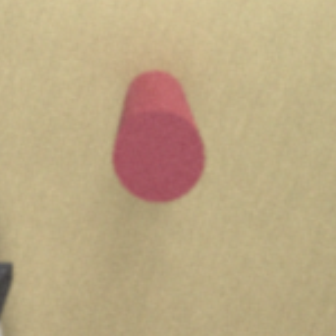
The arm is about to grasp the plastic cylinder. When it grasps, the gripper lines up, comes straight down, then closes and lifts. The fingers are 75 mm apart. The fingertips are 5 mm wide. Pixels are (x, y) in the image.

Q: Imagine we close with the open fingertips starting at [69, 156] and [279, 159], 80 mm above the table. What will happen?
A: It's held firmly, and lifts cleanly.
